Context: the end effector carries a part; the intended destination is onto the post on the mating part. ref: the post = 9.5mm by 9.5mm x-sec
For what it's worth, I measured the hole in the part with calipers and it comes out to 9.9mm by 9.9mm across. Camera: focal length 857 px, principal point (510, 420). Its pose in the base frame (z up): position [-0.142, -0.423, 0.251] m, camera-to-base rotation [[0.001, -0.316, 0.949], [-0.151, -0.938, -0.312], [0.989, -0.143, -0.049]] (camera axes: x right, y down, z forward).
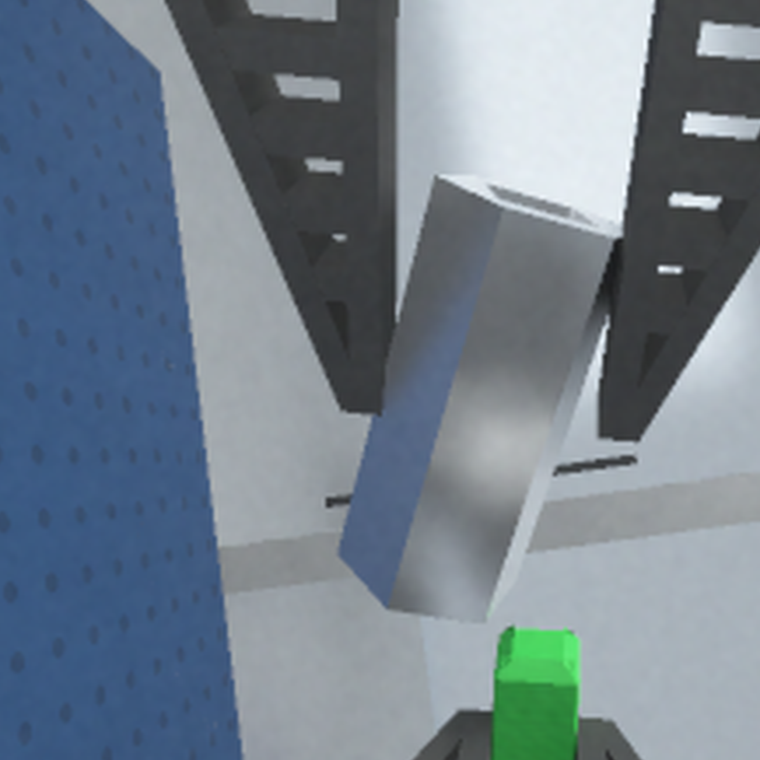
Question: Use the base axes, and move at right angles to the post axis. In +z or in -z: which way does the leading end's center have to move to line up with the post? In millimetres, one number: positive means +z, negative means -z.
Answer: 12.5
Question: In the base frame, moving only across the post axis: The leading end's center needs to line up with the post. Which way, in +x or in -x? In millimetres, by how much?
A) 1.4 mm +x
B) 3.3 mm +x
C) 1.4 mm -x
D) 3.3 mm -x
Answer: C
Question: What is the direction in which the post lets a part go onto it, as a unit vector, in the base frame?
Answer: [0.00, -0.98, -0.19]
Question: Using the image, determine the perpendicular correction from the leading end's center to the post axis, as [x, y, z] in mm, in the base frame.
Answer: [-1.4, -2.4, 12.5]
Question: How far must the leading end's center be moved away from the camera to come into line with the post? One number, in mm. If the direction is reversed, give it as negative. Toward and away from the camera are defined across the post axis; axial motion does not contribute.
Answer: -1.6
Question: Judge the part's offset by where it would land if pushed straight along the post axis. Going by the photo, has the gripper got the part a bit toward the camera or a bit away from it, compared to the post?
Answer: A bit away from the camera, 1.6 mm.
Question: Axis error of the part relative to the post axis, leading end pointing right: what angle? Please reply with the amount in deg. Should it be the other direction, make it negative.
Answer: -15
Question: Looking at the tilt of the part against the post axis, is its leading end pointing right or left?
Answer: left
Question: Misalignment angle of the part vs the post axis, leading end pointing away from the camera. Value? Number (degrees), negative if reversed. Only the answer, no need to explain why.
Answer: 3
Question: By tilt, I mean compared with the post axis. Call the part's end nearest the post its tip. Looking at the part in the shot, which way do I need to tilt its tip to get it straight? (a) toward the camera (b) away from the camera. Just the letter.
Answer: a
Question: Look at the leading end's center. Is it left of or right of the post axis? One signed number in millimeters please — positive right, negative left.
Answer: -12.7
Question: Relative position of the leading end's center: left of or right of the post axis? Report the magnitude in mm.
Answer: 12.7 mm left
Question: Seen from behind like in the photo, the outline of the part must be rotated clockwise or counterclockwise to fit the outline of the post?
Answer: clockwise
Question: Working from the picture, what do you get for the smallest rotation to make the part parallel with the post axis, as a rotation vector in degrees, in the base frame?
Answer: [-15, 0, -3]
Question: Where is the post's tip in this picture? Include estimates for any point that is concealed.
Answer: (538, 643)
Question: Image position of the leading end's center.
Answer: (427, 570)
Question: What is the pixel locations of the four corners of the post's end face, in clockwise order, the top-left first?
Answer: (506, 622), (573, 627), (573, 665), (502, 661)
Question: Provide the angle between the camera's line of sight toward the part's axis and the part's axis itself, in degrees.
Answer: 59
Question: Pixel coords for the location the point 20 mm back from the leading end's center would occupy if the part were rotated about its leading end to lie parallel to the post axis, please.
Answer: (428, 399)
